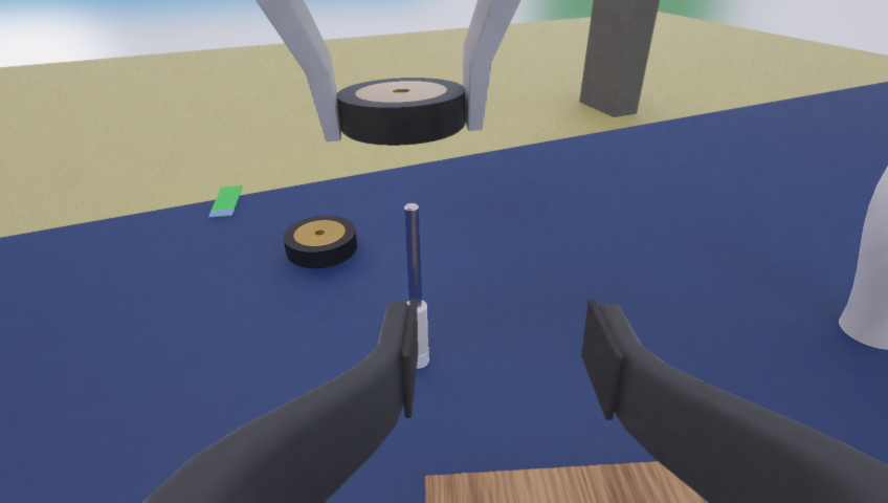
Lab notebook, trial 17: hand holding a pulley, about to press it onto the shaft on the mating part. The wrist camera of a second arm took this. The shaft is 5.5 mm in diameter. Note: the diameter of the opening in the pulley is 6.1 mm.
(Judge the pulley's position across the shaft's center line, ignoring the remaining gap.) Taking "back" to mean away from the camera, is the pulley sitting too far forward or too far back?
too far back
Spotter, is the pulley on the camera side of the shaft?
No
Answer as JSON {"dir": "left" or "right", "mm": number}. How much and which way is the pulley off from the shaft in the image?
{"dir": "left", "mm": 1.4}
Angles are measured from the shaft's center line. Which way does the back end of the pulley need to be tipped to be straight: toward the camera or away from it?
The back end needs to be tipped toward the camera.
